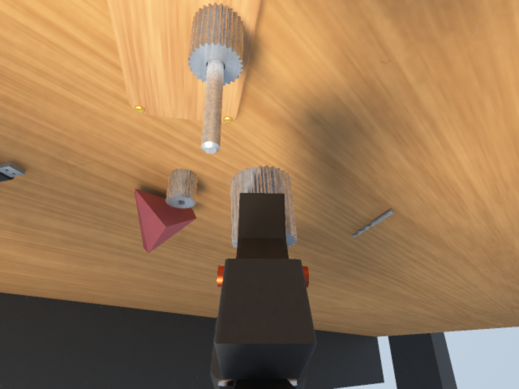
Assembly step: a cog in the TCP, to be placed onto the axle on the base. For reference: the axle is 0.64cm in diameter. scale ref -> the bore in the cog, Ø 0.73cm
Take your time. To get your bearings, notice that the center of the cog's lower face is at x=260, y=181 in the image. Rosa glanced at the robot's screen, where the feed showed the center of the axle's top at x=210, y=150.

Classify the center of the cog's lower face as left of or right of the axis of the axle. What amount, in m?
0.018 m right

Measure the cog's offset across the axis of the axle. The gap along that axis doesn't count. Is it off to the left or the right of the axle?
right

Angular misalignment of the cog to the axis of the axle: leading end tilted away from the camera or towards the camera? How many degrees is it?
0.4 deg away

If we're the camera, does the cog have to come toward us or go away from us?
toward us

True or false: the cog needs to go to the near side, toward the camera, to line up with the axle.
True
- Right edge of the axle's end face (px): x=216, y=150
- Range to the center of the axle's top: 11.6 cm
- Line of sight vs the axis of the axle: 55.7 deg
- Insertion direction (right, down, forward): [-0.02, -0.89, 0.45]
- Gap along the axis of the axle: 0.007 m
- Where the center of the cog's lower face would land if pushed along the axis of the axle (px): x=260, y=165
